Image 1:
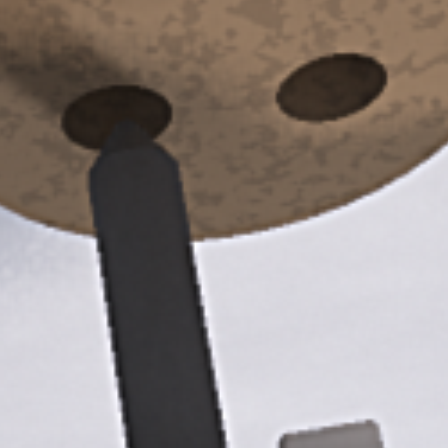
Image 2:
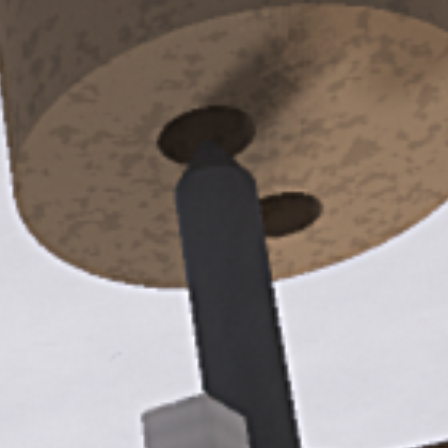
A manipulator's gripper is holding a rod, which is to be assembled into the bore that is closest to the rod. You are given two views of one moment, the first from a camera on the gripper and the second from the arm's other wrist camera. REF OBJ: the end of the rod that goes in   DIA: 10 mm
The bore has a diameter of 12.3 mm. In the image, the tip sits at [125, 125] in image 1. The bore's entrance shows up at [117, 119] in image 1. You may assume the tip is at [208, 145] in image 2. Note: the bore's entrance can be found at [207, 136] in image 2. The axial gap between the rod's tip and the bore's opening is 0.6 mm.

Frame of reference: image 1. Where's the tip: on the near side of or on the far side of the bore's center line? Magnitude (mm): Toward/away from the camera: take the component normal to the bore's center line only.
0.4 mm to the far side
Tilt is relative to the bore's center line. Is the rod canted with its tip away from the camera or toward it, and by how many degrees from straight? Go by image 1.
Tip toward the camera, 2°
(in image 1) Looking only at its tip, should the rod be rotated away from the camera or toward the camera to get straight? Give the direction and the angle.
Away from the camera, 2°
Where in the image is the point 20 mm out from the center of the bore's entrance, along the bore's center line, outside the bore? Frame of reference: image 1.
[140, 280]
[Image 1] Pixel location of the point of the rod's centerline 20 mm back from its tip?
[151, 289]
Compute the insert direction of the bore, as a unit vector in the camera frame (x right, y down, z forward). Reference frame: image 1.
[-0.14, -0.92, 0.36]
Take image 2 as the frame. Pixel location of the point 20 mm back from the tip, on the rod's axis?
[231, 293]
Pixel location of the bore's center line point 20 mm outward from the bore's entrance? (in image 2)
[236, 281]
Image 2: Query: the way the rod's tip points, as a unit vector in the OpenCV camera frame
[-0.15, -0.93, 0.32]
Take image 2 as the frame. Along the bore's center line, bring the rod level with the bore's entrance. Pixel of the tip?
[207, 141]
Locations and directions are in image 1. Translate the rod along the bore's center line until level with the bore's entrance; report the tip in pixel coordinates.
[124, 120]
